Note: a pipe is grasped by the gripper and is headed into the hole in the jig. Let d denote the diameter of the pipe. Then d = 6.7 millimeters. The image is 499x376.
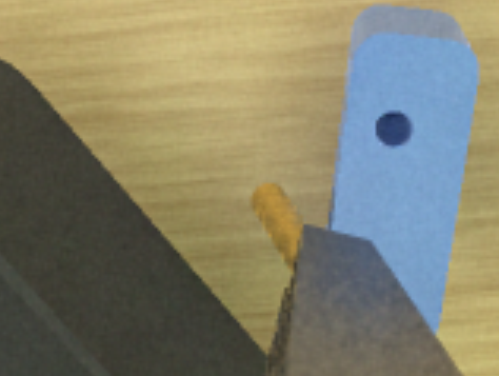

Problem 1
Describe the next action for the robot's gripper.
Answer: Swing the pipe's tail end 17° left and 3° farther from the camera, pivoting on its tip. Shift the pipe 23.2 mm right and 13.5 mm closer to the camera. Then guide it straight in.
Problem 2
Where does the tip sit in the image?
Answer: [268, 199]
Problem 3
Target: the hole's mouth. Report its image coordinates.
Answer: [393, 129]
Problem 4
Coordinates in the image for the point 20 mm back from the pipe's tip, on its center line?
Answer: [293, 238]
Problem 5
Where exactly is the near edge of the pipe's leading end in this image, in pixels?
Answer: [268, 182]
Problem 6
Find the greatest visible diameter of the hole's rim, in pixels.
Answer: 37 px
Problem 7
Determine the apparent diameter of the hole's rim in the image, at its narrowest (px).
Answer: 35 px
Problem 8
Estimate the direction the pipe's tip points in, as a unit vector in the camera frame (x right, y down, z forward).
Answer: [-0.27, -0.21, 0.94]
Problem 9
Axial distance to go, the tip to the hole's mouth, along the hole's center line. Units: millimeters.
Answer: 4.3 mm
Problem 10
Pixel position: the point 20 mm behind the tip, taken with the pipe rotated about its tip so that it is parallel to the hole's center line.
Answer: [259, 244]
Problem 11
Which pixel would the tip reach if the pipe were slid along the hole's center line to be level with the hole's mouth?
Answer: [269, 191]
